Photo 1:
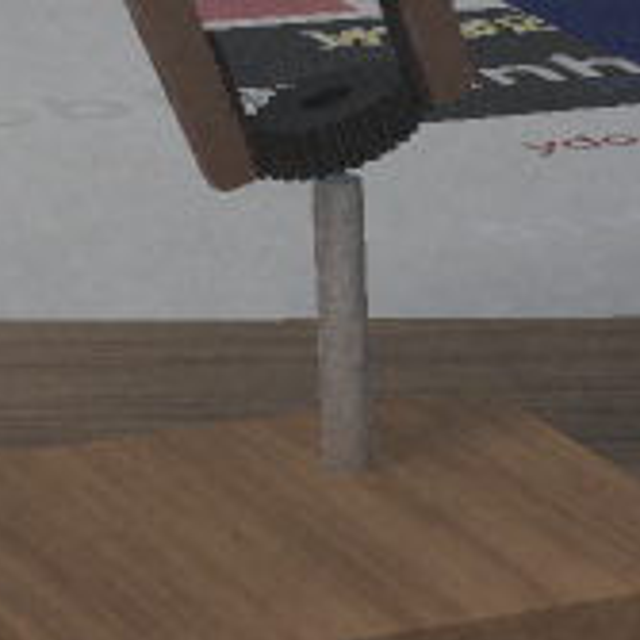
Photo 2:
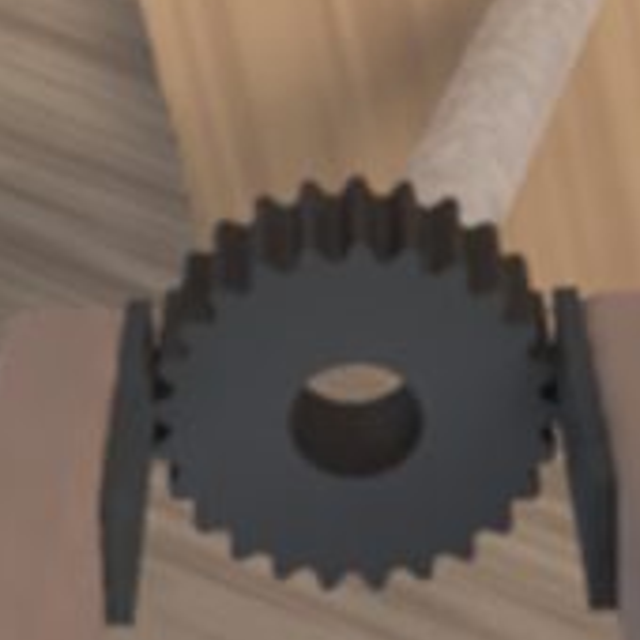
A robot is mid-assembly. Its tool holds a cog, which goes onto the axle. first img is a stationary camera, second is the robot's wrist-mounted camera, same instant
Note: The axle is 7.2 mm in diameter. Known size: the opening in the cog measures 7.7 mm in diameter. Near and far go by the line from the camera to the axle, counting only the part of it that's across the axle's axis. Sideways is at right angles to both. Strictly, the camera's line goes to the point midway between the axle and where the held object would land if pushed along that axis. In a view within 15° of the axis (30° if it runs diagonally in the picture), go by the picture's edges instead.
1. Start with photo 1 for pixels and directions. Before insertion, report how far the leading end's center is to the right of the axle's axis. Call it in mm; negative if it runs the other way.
1.2

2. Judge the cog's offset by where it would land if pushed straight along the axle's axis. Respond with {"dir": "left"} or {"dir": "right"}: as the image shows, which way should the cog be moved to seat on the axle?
{"dir": "left"}

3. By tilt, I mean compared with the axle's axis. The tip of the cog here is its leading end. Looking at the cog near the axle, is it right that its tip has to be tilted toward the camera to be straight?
Yes

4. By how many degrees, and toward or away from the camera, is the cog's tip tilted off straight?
7 degrees, away from the camera.

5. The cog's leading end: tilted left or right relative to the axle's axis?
Right

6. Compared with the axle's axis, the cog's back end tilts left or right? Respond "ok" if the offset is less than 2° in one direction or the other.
Left

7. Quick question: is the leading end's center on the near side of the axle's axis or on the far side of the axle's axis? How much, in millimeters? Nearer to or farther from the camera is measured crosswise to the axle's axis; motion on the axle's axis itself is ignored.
1.2 mm to the near side

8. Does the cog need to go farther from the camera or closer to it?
Farther from the camera, by 1.2 mm.
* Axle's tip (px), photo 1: (337, 178)
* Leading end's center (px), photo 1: (344, 144)
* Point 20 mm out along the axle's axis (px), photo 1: (331, 37)
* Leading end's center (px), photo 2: (353, 347)
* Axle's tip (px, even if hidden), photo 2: (394, 316)
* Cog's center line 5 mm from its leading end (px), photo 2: (355, 398)
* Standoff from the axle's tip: 5.2 mm
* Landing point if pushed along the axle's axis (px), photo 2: (379, 295)
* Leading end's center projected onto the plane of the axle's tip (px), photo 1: (345, 180)
